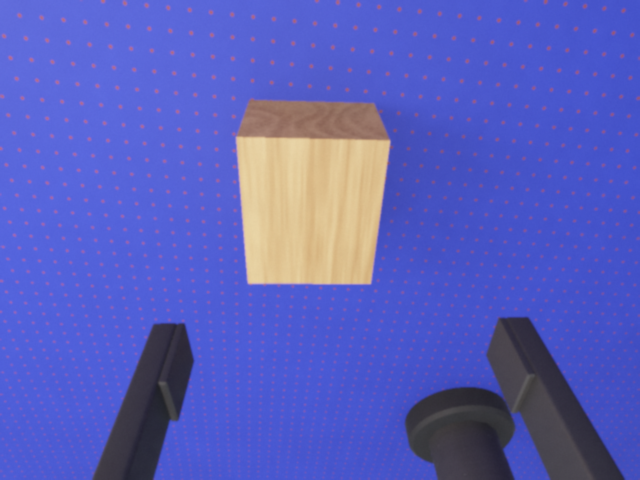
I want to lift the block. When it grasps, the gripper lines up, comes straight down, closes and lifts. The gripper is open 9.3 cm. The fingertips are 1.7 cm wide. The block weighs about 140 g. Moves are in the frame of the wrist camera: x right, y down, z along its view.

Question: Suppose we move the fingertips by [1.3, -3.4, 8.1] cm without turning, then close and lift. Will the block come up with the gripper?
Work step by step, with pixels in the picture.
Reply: Open fingertips: [266, 234] and [452, 232]
Their height above the table: 4.0 cm
Way in: a finger hits the block at [262, 259].
Answer: No

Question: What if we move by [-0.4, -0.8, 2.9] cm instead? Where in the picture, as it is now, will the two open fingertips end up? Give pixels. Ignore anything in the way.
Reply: [202, 302] and [450, 298]

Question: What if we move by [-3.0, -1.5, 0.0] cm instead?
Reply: [92, 293] and [394, 289]

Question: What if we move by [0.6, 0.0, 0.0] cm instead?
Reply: [208, 341] and [509, 336]

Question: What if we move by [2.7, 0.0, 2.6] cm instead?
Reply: [286, 324] and [536, 320]

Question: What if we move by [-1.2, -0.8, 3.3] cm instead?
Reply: [186, 299] and [427, 295]
